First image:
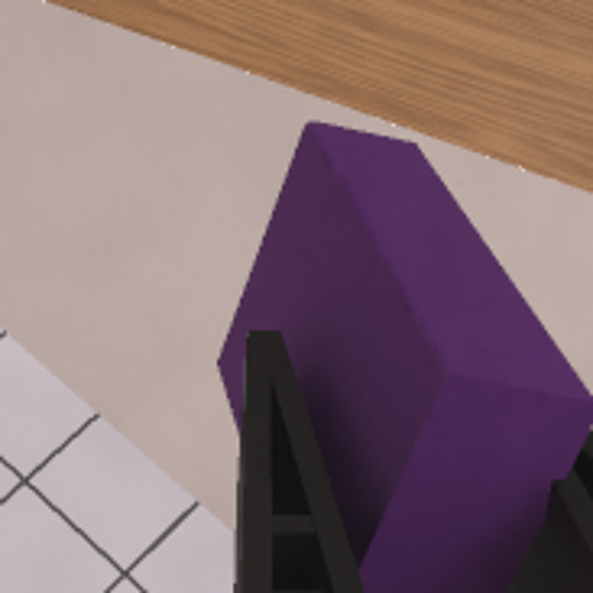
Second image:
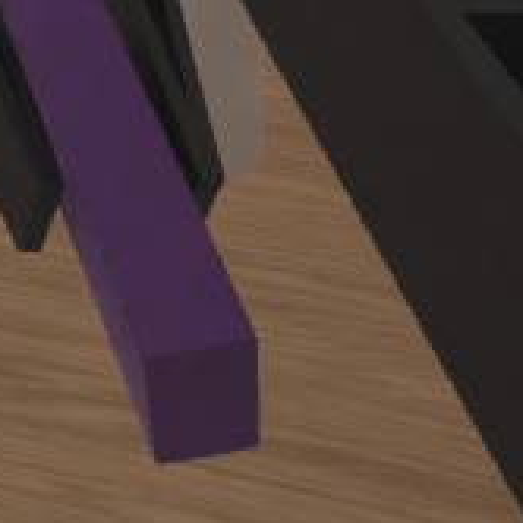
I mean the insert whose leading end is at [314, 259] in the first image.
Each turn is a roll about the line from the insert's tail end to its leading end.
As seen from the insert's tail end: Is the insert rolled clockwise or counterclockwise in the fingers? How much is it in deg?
clockwise, 15°
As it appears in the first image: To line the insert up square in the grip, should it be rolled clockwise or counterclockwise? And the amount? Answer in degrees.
counterclockwise, 15°
